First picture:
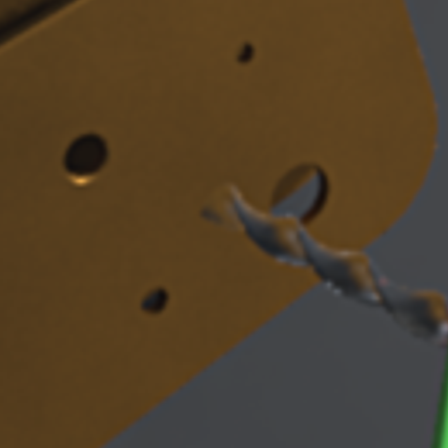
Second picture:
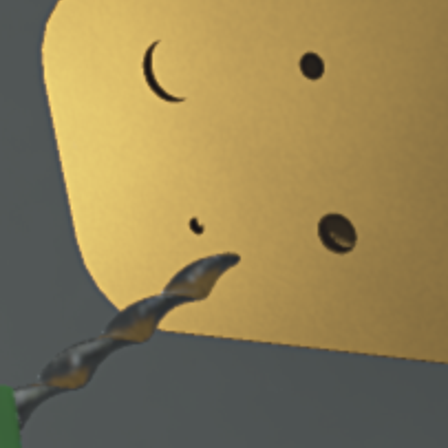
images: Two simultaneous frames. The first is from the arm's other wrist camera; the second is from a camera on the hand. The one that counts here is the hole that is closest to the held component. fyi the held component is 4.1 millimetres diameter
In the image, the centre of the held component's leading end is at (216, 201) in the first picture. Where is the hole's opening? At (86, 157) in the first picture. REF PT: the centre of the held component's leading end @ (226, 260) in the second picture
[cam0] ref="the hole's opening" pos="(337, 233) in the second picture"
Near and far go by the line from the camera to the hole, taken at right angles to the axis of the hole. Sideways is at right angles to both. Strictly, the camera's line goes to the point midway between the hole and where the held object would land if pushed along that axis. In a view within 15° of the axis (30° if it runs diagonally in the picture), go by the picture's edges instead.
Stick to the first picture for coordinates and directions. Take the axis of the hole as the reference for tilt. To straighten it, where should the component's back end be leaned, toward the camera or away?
It should be leaned away from the camera.
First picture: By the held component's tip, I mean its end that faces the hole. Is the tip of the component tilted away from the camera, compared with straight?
Yes
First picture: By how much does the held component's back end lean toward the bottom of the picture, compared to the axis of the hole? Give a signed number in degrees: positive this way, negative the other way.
-2
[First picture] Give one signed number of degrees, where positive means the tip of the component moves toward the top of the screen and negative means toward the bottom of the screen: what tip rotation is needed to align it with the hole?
2
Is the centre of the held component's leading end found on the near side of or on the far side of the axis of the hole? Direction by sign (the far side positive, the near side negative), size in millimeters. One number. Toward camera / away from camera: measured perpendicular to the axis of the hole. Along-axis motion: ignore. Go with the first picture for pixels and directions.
4.0
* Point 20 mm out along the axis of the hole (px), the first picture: (197, 230)
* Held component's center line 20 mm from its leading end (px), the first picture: (343, 269)
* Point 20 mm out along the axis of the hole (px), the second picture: (240, 298)
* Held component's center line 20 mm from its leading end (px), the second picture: (114, 340)
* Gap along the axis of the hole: 15.2 mm
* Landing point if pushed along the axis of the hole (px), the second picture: (299, 214)
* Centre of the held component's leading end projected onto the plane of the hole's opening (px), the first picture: (132, 148)
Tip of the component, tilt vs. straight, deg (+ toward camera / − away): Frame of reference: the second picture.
3°
